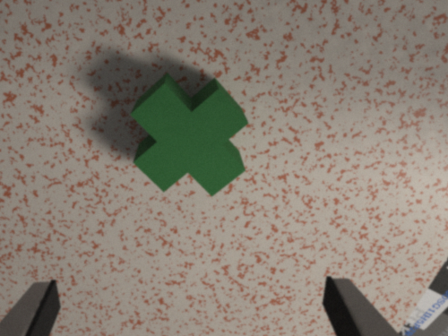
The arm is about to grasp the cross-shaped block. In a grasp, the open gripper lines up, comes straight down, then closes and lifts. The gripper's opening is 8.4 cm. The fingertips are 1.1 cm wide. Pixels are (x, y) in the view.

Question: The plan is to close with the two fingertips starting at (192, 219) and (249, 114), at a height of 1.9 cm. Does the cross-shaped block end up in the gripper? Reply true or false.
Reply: false
